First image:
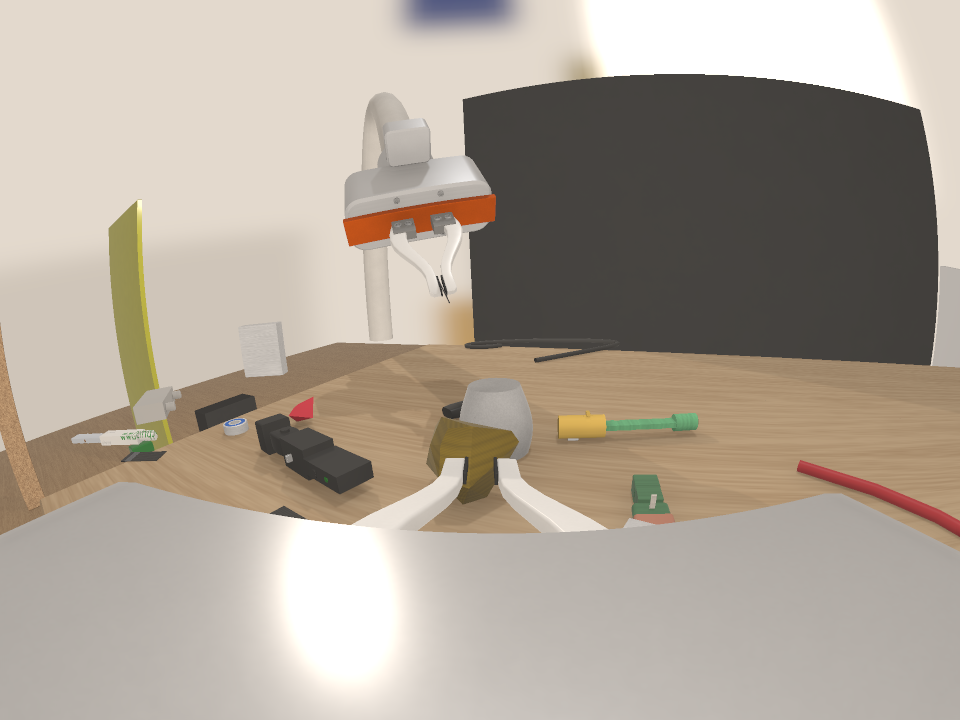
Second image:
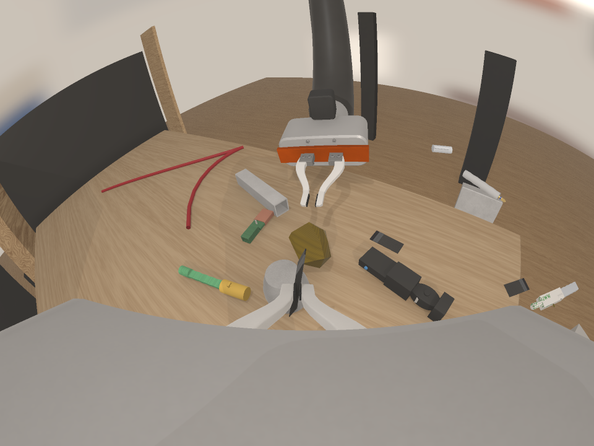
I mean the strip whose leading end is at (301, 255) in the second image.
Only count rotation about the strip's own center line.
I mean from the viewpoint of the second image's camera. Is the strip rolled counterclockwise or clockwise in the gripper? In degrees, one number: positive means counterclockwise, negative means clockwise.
-15

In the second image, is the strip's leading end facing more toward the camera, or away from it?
Away
